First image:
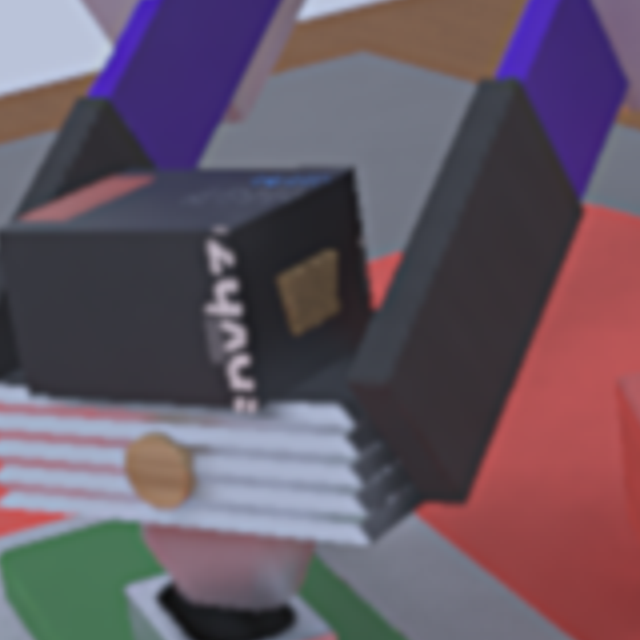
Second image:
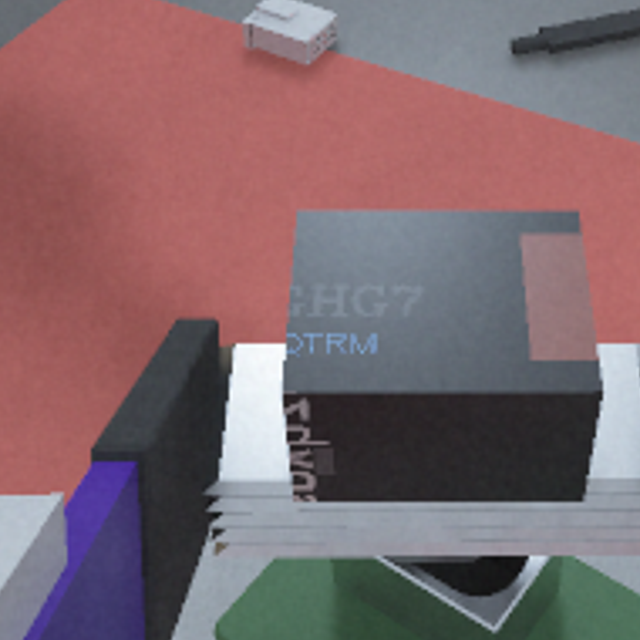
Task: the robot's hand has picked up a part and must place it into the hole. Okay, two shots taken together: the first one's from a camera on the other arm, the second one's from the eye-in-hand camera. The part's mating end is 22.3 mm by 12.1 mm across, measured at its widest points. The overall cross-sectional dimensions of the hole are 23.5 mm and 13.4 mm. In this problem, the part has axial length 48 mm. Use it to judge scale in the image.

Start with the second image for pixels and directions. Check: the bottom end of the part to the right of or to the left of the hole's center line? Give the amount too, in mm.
left, 1 mm

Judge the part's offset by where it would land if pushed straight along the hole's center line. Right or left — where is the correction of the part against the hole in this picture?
Right

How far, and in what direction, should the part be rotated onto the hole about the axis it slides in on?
36 degrees clockwise

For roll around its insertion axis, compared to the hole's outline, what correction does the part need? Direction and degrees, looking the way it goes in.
Clockwise 36°

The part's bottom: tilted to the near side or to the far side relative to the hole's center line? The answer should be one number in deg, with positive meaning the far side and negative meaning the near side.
2

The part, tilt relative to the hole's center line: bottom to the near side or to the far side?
far side

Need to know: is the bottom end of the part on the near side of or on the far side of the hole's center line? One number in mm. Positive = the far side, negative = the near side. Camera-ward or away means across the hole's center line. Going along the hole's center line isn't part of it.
-2
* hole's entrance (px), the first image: (225, 606)
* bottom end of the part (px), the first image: (241, 591)
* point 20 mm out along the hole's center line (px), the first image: (197, 451)
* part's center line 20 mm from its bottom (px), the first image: (214, 432)
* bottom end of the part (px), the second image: (433, 535)
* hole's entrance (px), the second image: (444, 530)
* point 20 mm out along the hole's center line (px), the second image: (443, 438)
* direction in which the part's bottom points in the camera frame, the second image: [-0.01, 0.71, 0.71]
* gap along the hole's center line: 1 mm
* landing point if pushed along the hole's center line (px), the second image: (433, 541)
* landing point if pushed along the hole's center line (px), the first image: (243, 602)
